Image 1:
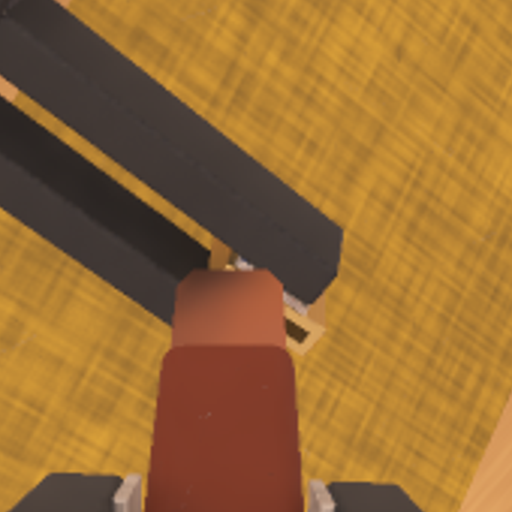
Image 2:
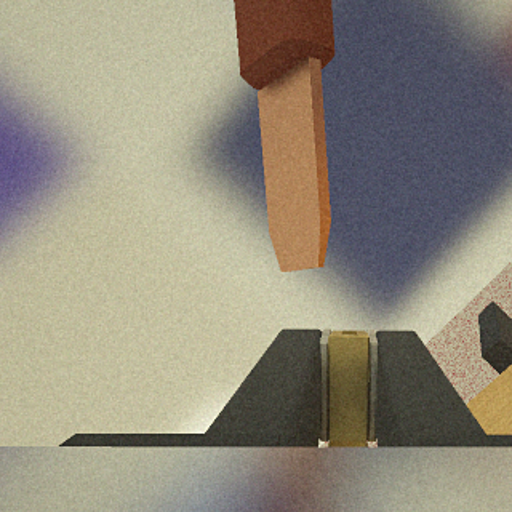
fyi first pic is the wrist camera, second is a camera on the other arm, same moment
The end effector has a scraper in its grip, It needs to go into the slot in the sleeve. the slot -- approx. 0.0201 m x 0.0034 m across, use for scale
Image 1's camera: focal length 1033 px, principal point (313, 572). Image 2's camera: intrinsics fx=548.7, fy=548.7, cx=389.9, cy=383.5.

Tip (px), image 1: (230, 272)
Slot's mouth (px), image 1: (267, 313)
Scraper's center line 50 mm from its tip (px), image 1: (227, 419)
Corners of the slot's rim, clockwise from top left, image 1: (231, 281), (310, 333), (300, 344), (222, 293)
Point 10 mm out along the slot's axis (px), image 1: (266, 340)
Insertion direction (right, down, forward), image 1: [-0.01, -0.71, 0.70]
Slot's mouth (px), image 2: (349, 332)
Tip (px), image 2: (301, 269)
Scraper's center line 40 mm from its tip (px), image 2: (285, 50)
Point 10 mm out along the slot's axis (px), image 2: (349, 288)
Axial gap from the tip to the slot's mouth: 12.9 mm
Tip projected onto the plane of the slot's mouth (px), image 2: (301, 335)
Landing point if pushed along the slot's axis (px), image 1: (233, 239)

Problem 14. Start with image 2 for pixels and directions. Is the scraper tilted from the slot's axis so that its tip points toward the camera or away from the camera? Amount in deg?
Away, 1°

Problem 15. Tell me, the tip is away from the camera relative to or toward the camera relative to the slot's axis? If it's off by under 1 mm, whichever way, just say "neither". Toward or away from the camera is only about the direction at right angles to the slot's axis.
Toward

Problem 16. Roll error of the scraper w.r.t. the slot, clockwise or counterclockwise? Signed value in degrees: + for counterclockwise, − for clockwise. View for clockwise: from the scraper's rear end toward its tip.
36

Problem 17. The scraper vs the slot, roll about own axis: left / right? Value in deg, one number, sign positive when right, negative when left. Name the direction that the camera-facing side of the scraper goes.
36

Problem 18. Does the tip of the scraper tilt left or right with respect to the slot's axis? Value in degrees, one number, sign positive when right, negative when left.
4

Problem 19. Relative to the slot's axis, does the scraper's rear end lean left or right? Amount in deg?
Left, 4°

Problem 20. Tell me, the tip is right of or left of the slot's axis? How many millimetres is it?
Left, 10.1 mm

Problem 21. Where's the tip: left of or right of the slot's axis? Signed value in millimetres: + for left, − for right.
10.1
